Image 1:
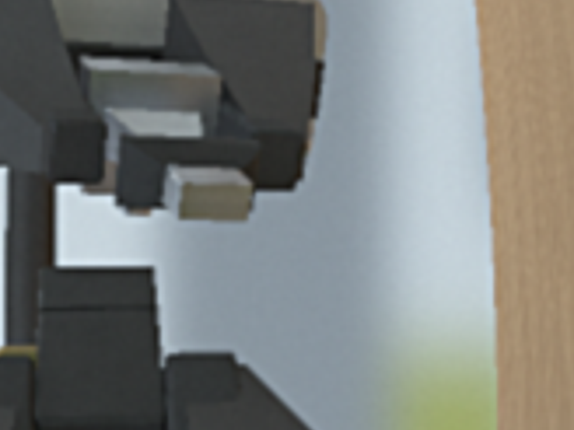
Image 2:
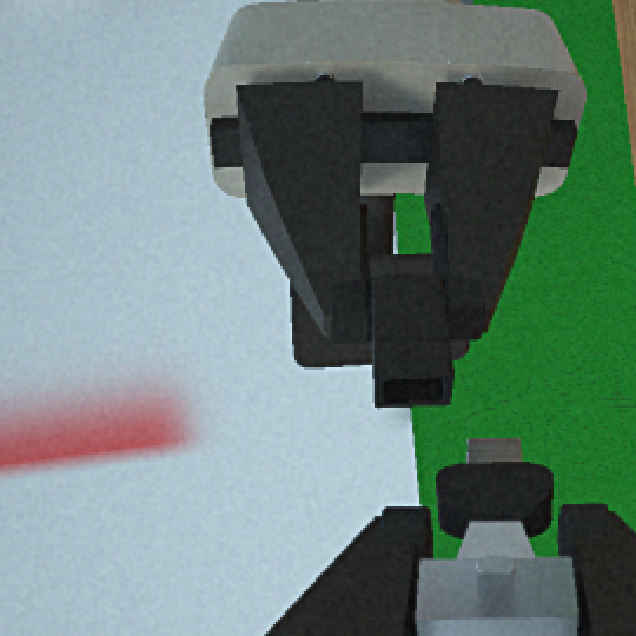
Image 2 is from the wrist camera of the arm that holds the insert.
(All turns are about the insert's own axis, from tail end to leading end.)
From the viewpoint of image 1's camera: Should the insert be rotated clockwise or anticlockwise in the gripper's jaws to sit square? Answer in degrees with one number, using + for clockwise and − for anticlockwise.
0
